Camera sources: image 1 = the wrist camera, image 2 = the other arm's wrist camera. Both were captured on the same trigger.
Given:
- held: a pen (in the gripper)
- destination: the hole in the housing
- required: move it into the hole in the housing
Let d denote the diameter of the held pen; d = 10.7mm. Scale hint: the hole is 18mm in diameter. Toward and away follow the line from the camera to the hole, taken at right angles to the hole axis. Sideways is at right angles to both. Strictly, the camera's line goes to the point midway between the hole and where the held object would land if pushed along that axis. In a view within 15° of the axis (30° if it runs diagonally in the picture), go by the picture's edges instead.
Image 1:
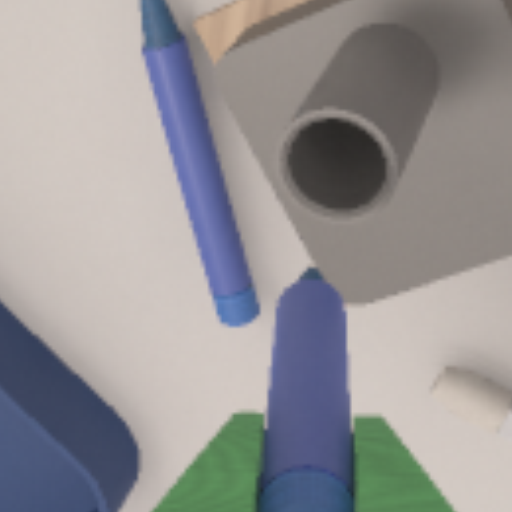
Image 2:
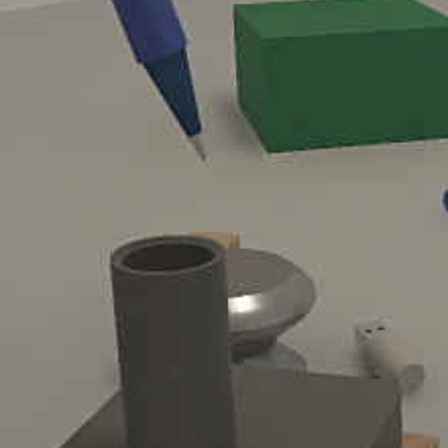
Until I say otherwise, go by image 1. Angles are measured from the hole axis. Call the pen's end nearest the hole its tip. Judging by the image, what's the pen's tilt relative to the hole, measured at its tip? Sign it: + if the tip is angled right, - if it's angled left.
-7°
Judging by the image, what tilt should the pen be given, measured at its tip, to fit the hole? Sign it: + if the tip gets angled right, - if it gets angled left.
7°
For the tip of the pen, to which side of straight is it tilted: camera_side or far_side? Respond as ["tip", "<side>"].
["tip", "far_side"]
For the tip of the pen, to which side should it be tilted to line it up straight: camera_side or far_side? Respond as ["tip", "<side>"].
["tip", "camera_side"]
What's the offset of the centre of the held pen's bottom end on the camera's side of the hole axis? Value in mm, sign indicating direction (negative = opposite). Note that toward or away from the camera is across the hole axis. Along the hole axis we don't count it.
-9.9
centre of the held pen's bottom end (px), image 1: [311, 266]
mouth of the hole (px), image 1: [335, 167]
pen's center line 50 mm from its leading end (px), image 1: [309, 380]
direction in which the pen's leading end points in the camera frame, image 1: [-0.03, -0.21, 0.98]
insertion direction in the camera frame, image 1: [0.21, -0.39, 0.90]
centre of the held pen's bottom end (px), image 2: [205, 160]
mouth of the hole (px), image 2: [167, 253]
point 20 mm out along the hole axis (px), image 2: [160, 156]
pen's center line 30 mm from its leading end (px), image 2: [148, 18]
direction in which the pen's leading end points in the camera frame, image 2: [0.34, 0.91, 0.25]
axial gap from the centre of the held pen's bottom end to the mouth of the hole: 16.8 mm
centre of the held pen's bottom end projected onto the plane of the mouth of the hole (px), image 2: [210, 239]
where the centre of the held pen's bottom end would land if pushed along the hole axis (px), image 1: [334, 221]
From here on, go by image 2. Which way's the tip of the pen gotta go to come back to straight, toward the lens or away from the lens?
Away
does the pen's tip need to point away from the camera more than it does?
yes
